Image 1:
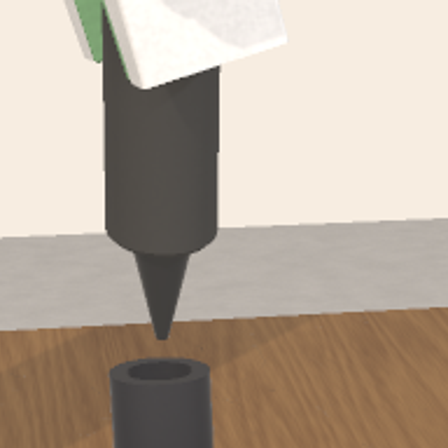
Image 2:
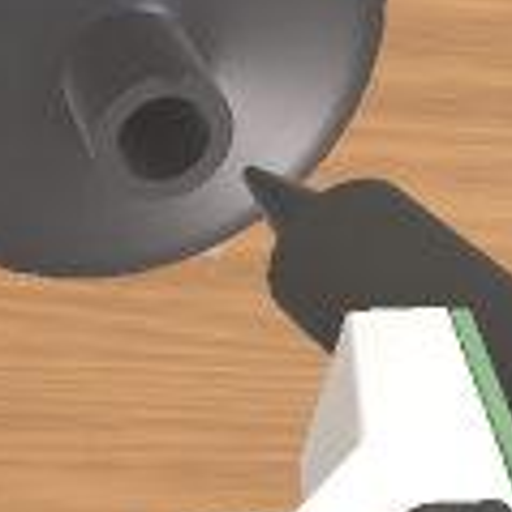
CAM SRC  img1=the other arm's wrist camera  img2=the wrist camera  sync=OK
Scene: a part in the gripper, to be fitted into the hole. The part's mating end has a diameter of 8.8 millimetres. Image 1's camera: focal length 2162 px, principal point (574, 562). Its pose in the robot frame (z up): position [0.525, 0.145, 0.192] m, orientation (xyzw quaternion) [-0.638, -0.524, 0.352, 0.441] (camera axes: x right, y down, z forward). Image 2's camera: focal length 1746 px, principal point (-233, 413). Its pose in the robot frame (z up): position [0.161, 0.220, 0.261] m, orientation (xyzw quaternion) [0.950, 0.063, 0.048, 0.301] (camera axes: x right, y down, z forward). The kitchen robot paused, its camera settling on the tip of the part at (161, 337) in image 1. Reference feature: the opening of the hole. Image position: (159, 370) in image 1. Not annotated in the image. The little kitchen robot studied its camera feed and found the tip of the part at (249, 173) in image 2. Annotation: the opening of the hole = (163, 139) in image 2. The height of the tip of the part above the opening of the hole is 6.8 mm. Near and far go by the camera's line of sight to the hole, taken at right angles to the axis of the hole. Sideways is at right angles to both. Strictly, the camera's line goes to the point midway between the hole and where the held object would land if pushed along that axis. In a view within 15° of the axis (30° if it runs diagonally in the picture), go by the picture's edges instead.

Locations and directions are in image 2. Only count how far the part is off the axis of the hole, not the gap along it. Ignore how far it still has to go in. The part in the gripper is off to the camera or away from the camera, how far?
Away from the camera, 4.3 mm.
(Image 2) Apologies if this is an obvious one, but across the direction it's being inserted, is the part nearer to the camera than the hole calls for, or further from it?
further
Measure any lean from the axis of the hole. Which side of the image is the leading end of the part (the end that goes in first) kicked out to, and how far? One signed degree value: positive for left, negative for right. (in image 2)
12°
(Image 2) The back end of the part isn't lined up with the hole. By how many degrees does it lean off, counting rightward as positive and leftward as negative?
+12°
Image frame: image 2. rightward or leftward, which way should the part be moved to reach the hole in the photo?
leftward
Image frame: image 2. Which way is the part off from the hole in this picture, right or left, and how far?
Right, 5.5 mm
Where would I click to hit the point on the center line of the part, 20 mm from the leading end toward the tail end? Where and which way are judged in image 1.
(161, 205)
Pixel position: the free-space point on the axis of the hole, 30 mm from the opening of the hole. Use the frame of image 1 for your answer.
(147, 160)
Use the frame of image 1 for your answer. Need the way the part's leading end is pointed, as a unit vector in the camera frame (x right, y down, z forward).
[-0.10, 0.82, 0.56]
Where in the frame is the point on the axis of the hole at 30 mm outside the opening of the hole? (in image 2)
(246, 292)
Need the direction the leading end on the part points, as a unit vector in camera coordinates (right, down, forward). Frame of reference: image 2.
[-0.29, -0.55, 0.79]
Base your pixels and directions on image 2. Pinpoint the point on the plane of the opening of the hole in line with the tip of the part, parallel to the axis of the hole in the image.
(231, 142)
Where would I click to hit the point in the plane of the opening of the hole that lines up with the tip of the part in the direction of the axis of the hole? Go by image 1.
(164, 384)
